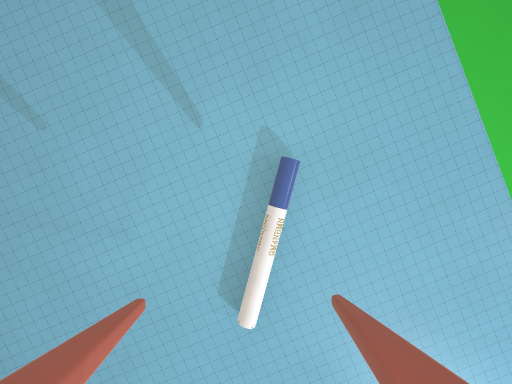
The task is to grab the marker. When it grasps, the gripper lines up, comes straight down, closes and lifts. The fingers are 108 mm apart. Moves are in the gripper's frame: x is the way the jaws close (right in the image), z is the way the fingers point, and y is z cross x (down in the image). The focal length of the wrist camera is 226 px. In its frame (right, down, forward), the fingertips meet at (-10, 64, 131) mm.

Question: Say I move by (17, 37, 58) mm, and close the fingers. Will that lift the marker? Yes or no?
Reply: Yes

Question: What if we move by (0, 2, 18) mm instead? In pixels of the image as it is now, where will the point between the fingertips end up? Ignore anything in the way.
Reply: (240, 291)
